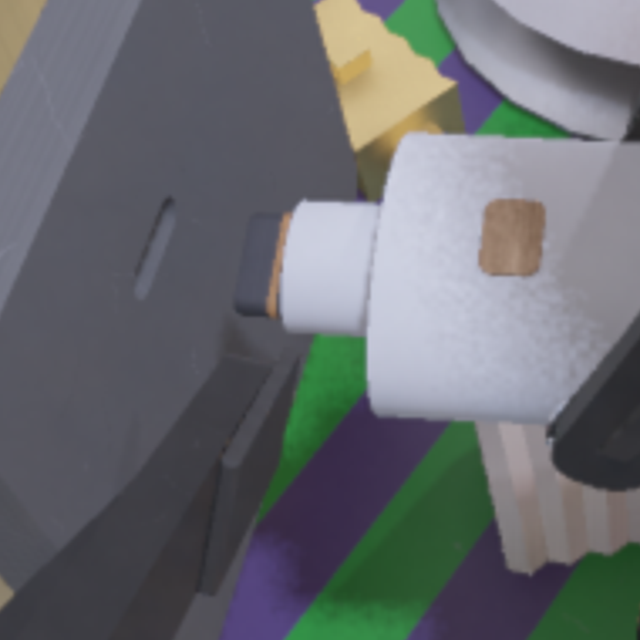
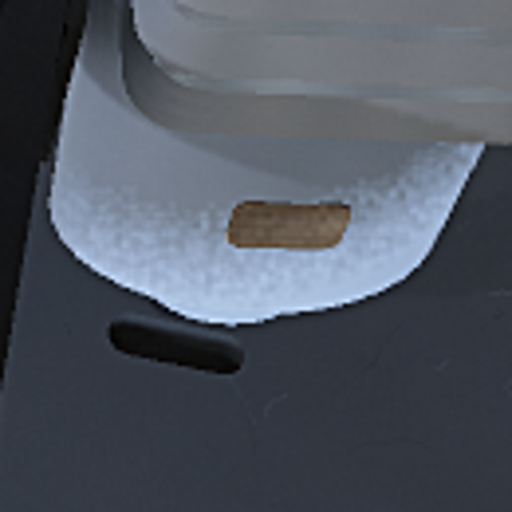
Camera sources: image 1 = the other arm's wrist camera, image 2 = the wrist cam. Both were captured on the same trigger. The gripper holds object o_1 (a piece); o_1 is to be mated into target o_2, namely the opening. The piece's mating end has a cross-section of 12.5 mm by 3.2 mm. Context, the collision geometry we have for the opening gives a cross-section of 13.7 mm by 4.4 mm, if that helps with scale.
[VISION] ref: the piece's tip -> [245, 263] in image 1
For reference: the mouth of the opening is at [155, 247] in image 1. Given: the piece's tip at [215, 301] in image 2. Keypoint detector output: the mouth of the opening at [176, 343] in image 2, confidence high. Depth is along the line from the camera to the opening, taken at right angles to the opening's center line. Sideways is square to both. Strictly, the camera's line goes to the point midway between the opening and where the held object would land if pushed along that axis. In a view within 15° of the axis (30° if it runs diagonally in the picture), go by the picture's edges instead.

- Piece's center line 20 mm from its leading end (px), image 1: [422, 272]
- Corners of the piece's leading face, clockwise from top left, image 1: [250, 211], [257, 224], [240, 317], [232, 305]
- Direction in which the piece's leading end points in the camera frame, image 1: [-1.00, -0.06, 0.08]
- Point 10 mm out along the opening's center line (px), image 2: [198, 296]
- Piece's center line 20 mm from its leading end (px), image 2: [252, 190]
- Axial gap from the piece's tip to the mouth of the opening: 11 mm
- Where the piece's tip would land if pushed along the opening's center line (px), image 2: [190, 354]
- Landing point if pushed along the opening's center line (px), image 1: [149, 253]
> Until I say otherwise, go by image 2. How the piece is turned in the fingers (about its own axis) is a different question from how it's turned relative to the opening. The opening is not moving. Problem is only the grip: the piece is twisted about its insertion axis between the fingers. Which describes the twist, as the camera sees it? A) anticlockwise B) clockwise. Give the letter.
A
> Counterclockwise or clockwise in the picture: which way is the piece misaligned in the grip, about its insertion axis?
counterclockwise
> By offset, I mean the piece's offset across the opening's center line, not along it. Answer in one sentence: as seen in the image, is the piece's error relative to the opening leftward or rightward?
Its error is rightward.
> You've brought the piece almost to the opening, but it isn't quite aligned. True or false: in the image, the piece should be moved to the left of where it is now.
True
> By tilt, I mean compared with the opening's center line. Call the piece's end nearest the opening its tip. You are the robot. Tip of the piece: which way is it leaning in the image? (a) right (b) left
a
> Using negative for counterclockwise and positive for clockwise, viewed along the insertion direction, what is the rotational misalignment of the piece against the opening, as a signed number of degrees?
-10°
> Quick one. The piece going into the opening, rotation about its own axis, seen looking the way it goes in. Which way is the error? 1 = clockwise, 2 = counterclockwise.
2
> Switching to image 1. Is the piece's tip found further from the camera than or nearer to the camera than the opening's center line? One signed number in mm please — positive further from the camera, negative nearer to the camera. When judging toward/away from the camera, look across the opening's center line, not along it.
-1
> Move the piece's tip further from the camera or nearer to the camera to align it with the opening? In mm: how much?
1 mm further
